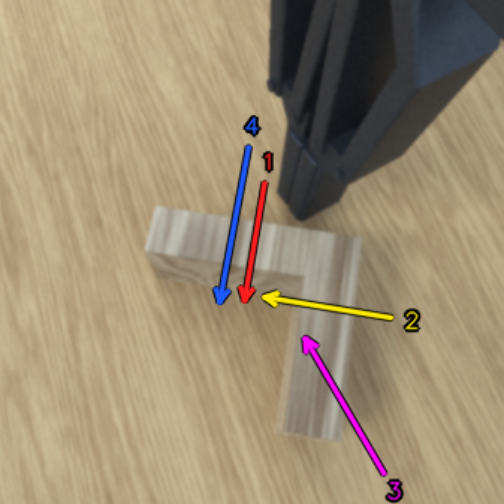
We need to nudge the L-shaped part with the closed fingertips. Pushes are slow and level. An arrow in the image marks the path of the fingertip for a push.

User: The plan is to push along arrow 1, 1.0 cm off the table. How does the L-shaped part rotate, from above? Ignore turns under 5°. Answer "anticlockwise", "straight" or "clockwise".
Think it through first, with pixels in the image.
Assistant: The push goes from [264, 183] to [244, 300].
In the image, it goes mostly down.
The center of mass is at [276, 300].
The push's line passes left of the center of mass.
Pushing down, left of the center of mass, turns it counterclockwise.
Answer: anticlockwise
